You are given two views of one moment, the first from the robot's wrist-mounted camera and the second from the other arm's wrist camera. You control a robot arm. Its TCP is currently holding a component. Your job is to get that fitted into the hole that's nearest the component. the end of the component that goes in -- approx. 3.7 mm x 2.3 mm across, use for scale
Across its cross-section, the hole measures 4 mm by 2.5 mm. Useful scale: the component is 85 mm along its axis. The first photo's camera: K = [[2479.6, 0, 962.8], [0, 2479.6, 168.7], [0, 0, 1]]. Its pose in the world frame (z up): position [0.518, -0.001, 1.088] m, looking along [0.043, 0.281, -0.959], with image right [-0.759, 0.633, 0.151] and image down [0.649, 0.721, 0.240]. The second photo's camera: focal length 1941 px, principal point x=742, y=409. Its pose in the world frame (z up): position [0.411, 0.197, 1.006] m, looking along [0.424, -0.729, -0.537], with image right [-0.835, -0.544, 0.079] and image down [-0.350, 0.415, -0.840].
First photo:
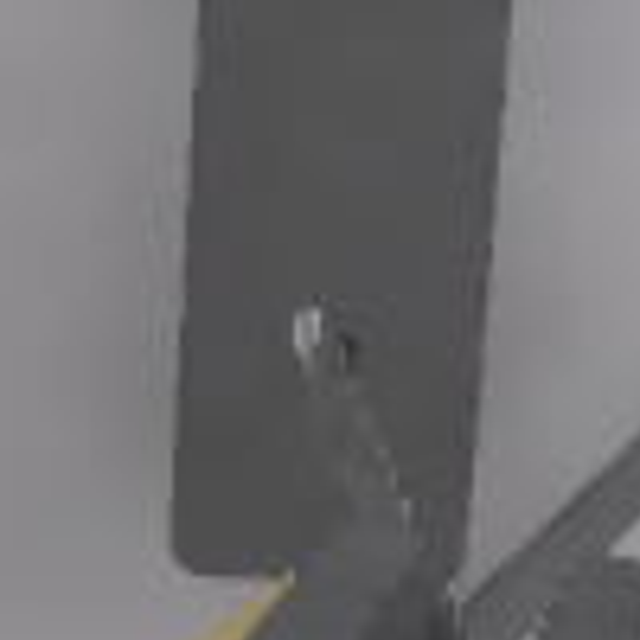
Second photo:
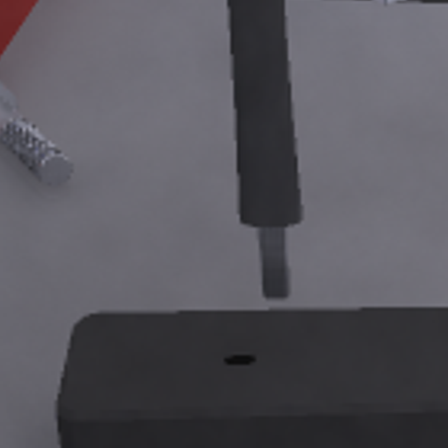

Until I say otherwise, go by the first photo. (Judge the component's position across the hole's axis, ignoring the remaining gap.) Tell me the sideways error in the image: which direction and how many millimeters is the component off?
Left, 3.4 mm
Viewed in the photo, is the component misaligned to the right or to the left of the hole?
Left
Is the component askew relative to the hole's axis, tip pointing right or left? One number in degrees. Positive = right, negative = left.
-12
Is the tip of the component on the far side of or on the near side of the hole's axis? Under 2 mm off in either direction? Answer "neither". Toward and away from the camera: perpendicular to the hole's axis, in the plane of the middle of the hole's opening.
near side
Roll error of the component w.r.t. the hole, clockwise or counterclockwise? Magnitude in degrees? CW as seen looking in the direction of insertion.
Unclear from this view: probably between 21° clockwise and 16° counterclockwise. I'd look again from closer, or from another side.
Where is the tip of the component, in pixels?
x=307, y=329
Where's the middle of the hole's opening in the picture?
x=339, y=356
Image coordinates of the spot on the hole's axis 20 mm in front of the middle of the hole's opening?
x=318, y=430
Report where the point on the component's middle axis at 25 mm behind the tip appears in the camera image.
x=347, y=426
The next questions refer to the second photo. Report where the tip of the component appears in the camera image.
x=276, y=294
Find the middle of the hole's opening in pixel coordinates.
x=239, y=359
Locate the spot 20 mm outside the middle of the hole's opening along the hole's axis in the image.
x=230, y=228
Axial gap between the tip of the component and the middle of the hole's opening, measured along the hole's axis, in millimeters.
8.7 mm
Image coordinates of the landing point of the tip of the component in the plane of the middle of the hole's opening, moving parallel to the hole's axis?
x=279, y=349
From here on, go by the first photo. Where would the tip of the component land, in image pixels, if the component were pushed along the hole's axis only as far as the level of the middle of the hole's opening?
x=317, y=300
